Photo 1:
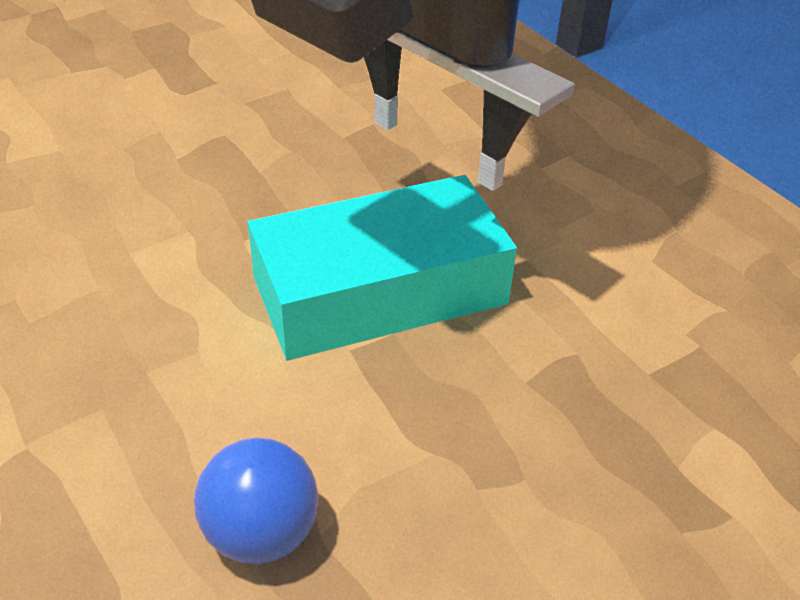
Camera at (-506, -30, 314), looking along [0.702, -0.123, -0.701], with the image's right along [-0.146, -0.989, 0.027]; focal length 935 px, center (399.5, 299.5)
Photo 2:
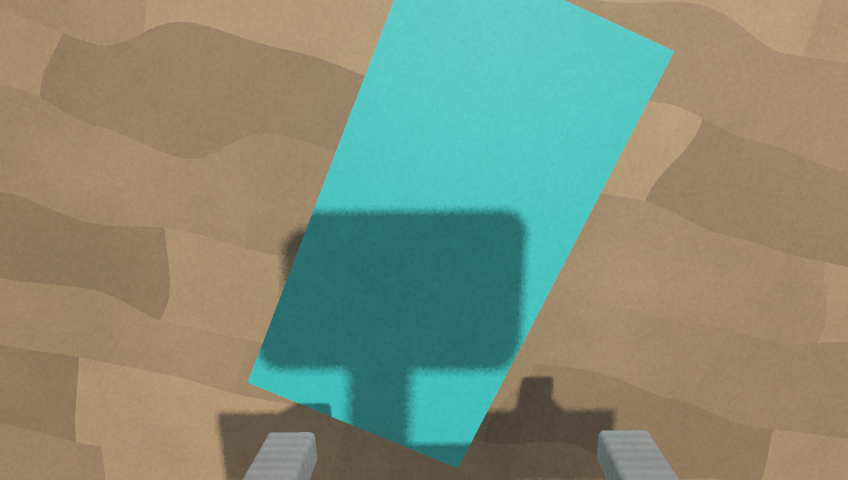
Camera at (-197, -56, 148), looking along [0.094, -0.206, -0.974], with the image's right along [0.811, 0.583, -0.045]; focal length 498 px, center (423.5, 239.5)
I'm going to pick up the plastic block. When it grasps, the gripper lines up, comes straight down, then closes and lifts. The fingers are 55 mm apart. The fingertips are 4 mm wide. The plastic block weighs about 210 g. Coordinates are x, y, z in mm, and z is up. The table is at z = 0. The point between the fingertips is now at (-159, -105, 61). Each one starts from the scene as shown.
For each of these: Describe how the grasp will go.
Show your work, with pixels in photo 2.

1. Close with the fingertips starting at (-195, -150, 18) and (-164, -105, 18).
Open fingertips: (260, 397) and (438, 344)
Their height above the table: 18 mm
Way in: a finger hits the plastic block at (444, 382).
Answer: A finger hits the plastic block on the way in.

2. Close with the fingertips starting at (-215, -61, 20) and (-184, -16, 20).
Open fingertips: (376, 97) and (593, 16)
Their height above the table: 20 mm
Way in: a finger hits the plastic block at (350, 114).
Answer: A finger hits the plastic block on the way in.
